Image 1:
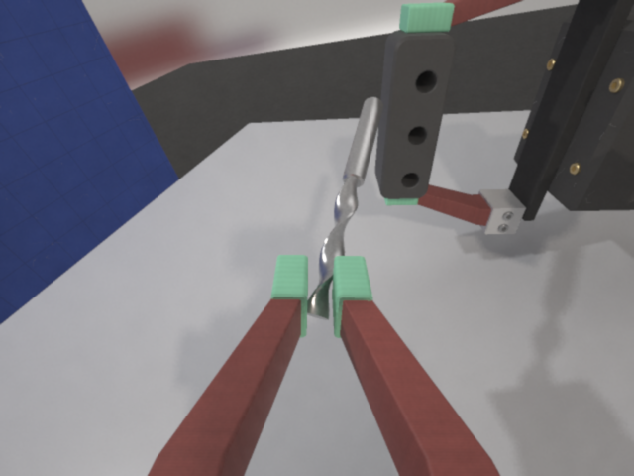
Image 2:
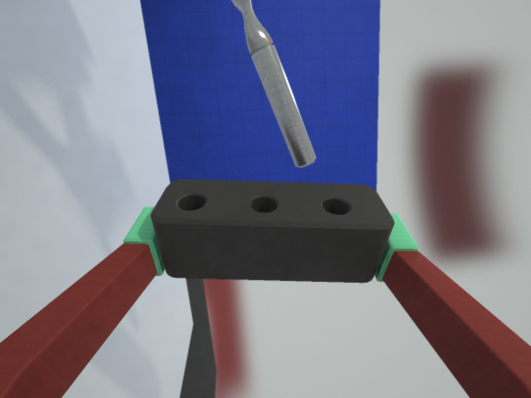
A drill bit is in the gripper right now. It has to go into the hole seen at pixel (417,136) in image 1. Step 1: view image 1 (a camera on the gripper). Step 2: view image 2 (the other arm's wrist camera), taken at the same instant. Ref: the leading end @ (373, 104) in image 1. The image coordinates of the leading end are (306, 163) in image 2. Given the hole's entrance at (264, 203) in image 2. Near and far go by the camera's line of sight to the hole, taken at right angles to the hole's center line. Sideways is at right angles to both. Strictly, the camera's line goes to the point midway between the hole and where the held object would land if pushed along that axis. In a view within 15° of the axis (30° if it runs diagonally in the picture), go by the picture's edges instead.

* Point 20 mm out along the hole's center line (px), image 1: (429, 154)
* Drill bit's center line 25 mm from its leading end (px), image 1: (361, 150)
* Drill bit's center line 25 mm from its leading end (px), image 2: (279, 94)
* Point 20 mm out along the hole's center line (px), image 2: (265, 140)
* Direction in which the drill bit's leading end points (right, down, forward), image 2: [0.40, 0.87, 0.29]
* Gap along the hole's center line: 3 mm
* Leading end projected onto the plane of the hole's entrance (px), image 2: (305, 171)
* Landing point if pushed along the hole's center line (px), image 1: (373, 102)
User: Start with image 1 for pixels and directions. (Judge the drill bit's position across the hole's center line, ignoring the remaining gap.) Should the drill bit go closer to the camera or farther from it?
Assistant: Farther
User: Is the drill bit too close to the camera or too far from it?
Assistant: Too close
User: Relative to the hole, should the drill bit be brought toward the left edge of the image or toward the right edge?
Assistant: It should be brought toward the right edge.
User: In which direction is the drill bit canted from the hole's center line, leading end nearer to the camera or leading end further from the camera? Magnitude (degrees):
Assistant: 14° nearer
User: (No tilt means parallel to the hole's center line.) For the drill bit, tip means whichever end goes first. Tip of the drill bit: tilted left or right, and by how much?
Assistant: Right by 26°
